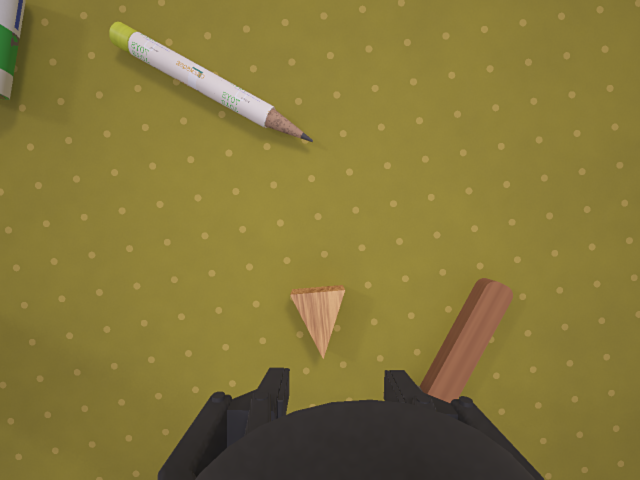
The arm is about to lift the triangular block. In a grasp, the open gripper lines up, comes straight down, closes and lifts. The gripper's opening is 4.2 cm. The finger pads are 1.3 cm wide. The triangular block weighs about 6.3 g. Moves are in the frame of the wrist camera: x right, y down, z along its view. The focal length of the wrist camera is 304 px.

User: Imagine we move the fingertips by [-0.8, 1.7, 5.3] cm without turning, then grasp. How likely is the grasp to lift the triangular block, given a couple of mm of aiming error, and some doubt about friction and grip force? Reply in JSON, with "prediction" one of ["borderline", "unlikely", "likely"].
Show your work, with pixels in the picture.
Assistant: Open fingertips: [285, 369] and [353, 370]
Their height above the table: 0.8 cm
Way in: clear.
Between the pads: nothing. They close 0.4 cm to the side of it.
Answer: {"prediction": "unlikely"}

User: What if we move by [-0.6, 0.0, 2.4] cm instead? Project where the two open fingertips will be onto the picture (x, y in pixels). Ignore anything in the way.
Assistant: [282, 361] and [362, 362]

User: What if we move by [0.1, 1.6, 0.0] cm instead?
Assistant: [292, 419] and [386, 420]

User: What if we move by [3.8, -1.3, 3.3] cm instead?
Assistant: [363, 330] and [439, 332]

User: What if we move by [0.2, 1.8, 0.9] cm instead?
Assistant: [295, 411] and [383, 412]
